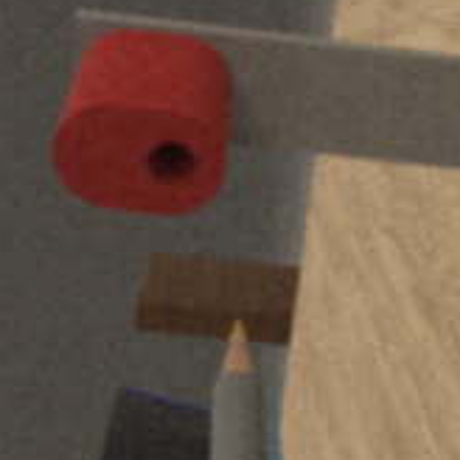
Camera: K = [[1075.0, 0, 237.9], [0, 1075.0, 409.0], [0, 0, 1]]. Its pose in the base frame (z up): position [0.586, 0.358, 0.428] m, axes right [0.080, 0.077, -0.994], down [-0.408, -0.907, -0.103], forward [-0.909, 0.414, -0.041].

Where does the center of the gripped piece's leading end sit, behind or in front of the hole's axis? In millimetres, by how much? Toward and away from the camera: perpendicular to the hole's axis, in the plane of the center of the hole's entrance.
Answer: In front, 13.0 mm

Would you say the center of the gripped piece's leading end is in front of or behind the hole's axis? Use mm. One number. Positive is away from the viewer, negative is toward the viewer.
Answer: -13.0

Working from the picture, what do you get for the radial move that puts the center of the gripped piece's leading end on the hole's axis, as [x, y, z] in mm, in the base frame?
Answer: [-11.5, -5.4, 15.6]

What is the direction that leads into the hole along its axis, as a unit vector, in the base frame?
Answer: [-0.43, 0.90, 0.00]

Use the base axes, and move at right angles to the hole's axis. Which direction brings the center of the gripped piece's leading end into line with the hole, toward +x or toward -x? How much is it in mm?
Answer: -x, 11.5 mm
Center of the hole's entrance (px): [171, 163]
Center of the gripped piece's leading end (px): [238, 321]
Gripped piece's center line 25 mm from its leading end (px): [238, 426]
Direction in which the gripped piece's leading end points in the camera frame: [0.00, -0.65, 0.76]
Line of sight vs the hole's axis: 28°
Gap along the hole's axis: 72.5 mm
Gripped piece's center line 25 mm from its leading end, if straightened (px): [232, 426]
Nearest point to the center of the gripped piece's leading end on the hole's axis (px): [135, 373]
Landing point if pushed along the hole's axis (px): [250, 117]
